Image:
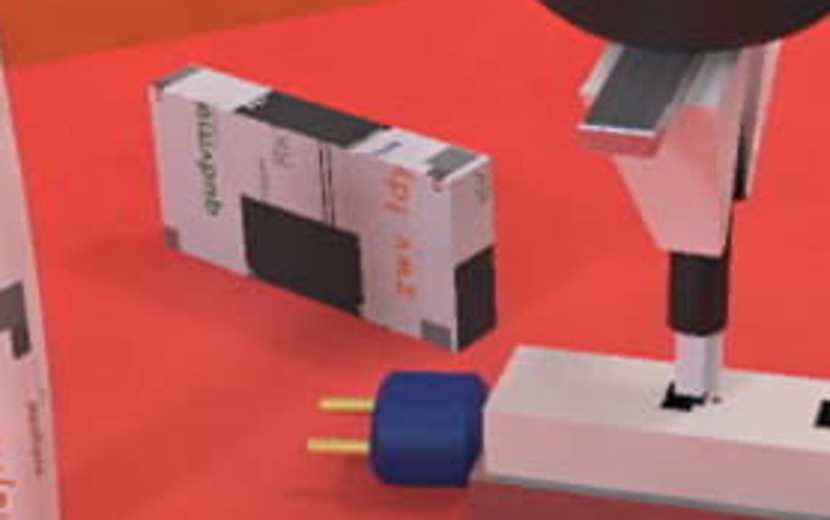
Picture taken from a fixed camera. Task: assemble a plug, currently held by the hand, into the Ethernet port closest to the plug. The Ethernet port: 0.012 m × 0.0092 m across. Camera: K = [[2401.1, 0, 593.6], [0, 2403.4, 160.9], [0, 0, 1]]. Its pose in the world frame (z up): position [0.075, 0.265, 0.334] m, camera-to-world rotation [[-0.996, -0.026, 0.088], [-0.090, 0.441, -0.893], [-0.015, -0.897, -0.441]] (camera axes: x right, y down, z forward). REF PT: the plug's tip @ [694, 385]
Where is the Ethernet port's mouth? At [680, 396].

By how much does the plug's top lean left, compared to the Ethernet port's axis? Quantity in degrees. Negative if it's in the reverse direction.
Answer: -2
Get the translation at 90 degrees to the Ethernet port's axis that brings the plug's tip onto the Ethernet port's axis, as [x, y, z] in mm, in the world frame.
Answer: [3.1, 1.8, 0.0]
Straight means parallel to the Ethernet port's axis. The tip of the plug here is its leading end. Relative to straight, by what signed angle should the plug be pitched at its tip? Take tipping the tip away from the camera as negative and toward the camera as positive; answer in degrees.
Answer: -6°
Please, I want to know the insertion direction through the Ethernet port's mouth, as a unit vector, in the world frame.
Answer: [0.00, 0.00, -1.00]
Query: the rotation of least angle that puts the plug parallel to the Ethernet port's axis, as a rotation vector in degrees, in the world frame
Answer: [-6, 2, 0]
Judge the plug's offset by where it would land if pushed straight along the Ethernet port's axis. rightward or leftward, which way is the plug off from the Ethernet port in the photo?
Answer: rightward
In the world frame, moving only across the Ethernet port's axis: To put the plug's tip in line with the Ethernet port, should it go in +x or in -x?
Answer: +x
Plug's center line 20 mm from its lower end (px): [697, 304]
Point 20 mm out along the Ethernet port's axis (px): [680, 320]
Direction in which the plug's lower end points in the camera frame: [-0.02, 0.94, 0.34]
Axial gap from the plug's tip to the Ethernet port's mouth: 2.0 mm
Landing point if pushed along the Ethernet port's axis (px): [694, 393]
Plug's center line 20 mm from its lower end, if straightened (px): [695, 309]
